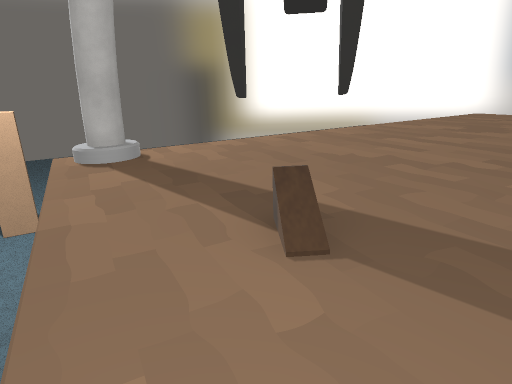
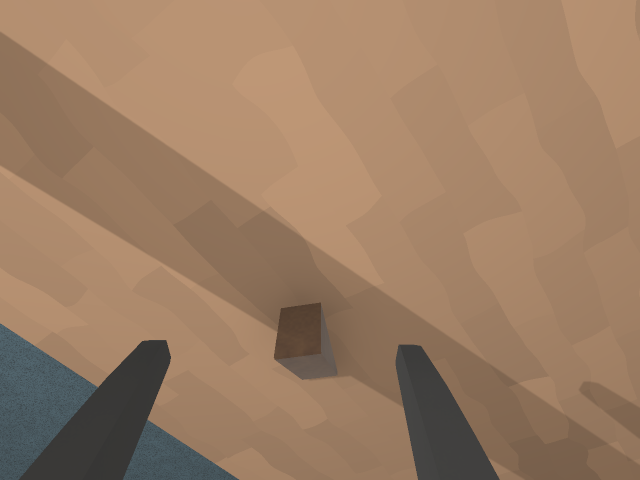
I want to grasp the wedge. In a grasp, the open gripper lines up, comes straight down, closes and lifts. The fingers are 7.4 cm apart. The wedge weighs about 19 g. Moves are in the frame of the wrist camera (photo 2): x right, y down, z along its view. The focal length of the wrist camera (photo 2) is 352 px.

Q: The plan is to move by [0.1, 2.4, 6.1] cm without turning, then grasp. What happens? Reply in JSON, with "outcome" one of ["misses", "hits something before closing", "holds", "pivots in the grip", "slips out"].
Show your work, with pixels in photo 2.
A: Open fingertips: [224, 360] and [373, 362]
Their height above the table: 4.2 cm
Way in: clear.
Between the pads: nothing. They close 0.5 cm short of it.
Answer: {"outcome": "misses"}

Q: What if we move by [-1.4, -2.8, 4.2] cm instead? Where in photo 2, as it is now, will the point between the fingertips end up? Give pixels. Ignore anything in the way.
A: [260, 258]

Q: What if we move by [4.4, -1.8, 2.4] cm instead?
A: [402, 284]
